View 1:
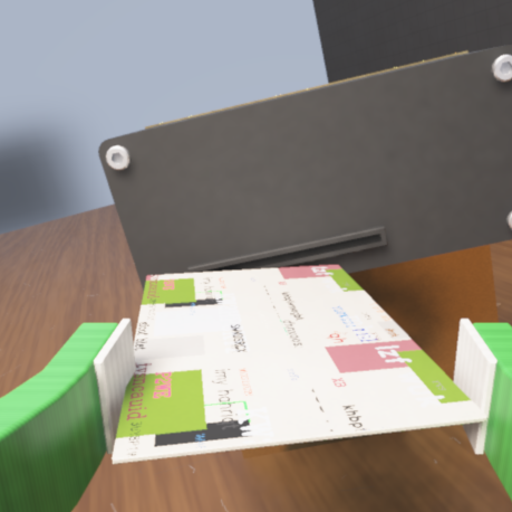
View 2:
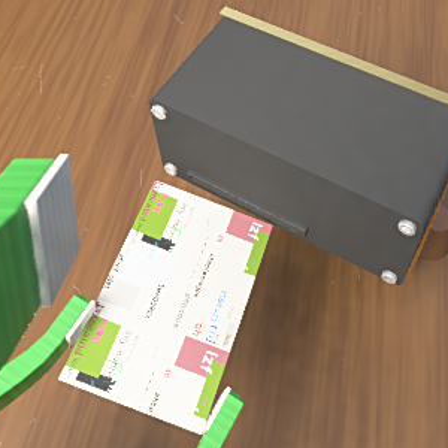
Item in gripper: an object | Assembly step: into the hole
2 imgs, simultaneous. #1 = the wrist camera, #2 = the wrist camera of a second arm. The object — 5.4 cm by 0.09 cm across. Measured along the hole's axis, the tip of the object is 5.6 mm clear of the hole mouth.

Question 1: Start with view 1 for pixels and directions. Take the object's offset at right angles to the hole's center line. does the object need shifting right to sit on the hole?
yes
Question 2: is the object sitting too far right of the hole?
no
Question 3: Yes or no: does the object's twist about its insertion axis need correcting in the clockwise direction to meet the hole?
No
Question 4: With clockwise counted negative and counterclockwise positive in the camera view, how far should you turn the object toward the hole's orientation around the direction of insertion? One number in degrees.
+12.4°
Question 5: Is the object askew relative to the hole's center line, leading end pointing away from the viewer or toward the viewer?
Away
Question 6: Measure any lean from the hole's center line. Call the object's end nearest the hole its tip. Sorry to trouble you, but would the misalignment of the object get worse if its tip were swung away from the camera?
Yes
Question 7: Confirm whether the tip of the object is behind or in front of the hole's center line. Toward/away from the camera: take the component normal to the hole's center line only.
Behind
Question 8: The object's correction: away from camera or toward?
Toward the camera.
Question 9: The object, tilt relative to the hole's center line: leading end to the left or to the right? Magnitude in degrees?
11.3 degrees left
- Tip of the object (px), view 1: (245, 271)
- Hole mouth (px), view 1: (286, 257)
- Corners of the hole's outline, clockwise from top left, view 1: (193, 272), (380, 233), (381, 241), (196, 280)
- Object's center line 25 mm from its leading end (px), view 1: (256, 299)
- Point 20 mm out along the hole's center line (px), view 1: (284, 279)
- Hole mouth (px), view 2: (244, 204)
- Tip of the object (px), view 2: (213, 202)
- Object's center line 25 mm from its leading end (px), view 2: (192, 254)
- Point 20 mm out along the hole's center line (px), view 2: (219, 241)
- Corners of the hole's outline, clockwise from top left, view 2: (189, 176), (301, 231), (301, 234), (190, 179)
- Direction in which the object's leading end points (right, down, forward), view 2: [0.29, -0.76, 0.58]
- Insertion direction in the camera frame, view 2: [0.49, -0.69, 0.54]
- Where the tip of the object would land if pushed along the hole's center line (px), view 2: (220, 193)
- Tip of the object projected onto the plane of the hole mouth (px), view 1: (247, 265)
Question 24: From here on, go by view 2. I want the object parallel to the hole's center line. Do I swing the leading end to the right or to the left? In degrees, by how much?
11.7 degrees right
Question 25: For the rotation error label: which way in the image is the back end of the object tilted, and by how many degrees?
Right, 11.7°
